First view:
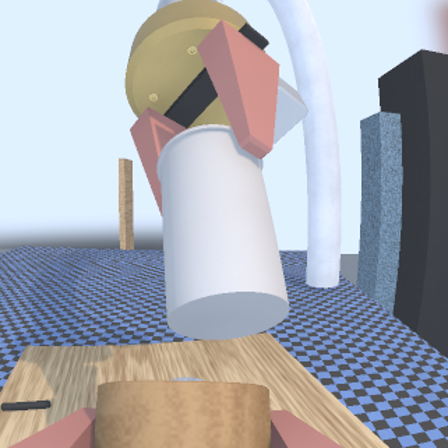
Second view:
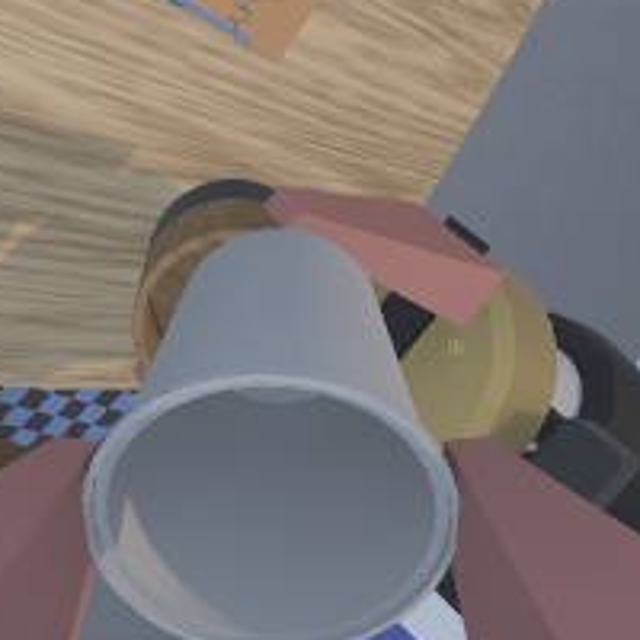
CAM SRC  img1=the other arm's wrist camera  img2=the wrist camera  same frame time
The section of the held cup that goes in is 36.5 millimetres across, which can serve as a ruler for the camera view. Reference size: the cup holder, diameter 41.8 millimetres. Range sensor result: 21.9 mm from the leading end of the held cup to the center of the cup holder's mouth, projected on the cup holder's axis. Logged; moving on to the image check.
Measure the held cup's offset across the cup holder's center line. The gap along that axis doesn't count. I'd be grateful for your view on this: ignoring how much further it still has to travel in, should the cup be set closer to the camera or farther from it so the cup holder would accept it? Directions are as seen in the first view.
closer
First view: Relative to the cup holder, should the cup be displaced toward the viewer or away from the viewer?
Toward the viewer
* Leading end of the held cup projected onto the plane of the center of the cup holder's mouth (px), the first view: (231, 392)
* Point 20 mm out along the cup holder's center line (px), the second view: (243, 371)
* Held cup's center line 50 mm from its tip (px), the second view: (273, 465)
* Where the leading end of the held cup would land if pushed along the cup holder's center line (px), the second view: (271, 281)
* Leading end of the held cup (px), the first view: (228, 319)
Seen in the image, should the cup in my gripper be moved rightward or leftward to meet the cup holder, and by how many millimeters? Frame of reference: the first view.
Leftward, 13 mm
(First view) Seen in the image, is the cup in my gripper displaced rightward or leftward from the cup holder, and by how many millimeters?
Rightward, 13 mm
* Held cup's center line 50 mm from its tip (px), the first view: (213, 194)
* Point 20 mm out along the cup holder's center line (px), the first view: (184, 324)
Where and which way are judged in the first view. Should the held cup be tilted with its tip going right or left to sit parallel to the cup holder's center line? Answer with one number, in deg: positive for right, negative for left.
-4
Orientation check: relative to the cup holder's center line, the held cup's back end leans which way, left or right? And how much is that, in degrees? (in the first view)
Left, 4°
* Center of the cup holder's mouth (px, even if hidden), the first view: (183, 392)
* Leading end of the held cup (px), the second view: (279, 320)
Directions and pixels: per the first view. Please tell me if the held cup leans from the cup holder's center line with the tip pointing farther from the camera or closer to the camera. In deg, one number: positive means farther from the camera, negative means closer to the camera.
-4
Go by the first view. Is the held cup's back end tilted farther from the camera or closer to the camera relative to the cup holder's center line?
Farther
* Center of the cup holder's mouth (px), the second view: (239, 330)
